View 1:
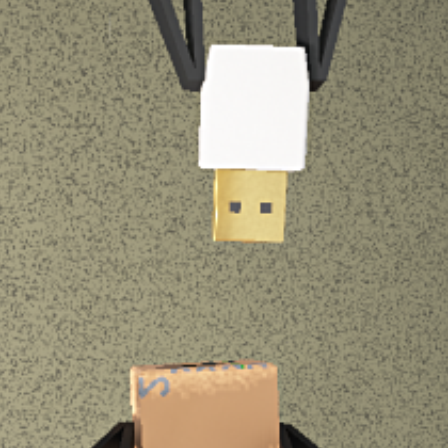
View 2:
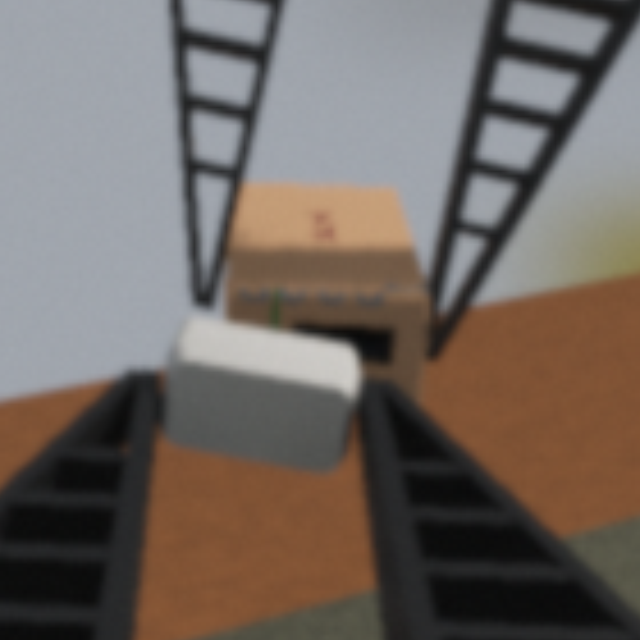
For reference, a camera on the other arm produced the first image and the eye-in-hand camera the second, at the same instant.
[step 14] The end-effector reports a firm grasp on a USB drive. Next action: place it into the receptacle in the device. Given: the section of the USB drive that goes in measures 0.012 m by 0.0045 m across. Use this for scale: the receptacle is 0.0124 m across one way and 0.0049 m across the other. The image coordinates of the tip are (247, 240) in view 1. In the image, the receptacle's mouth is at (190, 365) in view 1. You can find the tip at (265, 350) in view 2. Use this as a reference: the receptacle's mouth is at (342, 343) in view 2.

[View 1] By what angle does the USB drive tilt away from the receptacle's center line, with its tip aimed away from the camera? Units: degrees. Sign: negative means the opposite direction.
10
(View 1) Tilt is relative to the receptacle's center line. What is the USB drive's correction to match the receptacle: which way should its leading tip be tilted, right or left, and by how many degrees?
Right, 5 degrees
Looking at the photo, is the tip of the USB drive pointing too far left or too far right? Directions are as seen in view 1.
It's pointing too far left.
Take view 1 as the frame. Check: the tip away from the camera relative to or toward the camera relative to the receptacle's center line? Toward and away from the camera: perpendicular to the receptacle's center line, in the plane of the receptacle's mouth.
Toward
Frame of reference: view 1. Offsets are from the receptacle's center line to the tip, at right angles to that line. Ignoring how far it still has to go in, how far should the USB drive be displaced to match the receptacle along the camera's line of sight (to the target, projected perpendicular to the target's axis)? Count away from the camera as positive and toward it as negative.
+4.8 mm
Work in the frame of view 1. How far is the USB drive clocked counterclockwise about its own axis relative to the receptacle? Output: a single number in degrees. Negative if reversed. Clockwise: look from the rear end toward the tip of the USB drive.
-8
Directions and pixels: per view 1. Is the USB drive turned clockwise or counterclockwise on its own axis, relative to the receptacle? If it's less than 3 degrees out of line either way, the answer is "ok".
Clockwise
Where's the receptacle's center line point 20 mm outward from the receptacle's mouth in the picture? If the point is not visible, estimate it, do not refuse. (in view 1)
(185, 255)
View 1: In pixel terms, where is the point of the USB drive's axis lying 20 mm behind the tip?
(252, 120)
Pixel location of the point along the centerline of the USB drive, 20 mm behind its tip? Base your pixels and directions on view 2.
(259, 390)
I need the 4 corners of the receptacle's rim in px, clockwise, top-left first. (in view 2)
(291, 322), (395, 326), (392, 365), (289, 360)
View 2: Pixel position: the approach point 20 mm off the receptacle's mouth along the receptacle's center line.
(352, 411)
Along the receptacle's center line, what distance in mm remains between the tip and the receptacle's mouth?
21.6 mm
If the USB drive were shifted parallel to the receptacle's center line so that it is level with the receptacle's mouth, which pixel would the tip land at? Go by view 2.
(264, 284)
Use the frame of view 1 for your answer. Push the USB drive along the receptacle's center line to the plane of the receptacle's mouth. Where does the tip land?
(252, 365)
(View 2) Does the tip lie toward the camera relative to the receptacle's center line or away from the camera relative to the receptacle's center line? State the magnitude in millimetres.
Toward, 8.4 mm
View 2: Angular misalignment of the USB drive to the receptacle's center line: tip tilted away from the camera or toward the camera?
Away
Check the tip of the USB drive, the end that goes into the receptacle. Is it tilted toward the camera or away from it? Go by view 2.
Away from it
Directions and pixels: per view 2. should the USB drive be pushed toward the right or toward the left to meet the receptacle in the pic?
toward the right
